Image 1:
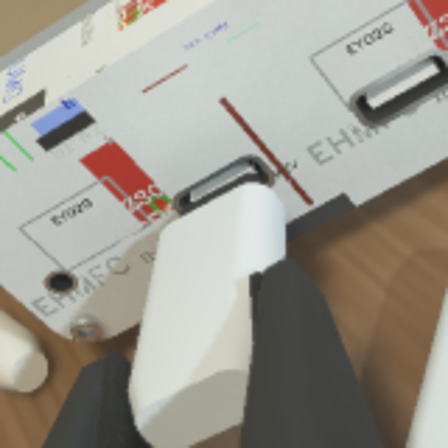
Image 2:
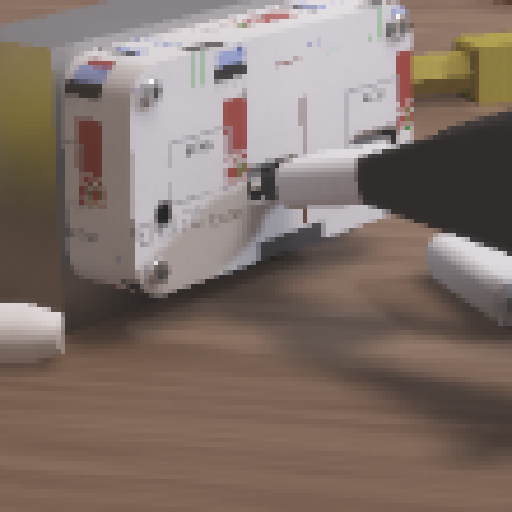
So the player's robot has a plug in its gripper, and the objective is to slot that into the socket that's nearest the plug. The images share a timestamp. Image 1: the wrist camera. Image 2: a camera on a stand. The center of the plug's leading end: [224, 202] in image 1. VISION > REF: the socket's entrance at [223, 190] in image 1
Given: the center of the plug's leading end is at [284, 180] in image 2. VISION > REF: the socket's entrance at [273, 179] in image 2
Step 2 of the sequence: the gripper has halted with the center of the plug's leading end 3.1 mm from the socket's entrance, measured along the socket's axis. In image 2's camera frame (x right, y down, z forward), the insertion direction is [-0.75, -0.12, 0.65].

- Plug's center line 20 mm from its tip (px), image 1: [216, 274]
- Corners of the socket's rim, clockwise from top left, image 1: [174, 200], [252, 156], [273, 180], [196, 223]
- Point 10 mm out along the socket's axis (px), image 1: [228, 231]
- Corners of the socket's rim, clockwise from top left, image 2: [249, 172], [296, 157], [297, 186], [249, 202]
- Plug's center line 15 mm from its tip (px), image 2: [336, 177]
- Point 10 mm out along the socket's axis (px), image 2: [309, 186]
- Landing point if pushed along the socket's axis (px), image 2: [273, 178]
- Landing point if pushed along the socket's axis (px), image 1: [222, 190]
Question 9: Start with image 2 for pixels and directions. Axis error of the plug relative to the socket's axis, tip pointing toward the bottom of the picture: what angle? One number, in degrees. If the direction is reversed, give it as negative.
11
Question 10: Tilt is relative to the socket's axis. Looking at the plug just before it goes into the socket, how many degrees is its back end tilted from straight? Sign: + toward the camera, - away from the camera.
+6°
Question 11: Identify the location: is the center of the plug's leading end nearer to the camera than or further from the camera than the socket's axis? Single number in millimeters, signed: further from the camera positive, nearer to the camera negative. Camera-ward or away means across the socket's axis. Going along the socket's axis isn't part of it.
-0.1
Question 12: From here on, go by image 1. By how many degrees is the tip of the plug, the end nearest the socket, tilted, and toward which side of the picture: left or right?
7° to the right
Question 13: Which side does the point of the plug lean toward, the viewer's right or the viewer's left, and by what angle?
The viewer's right, 7°
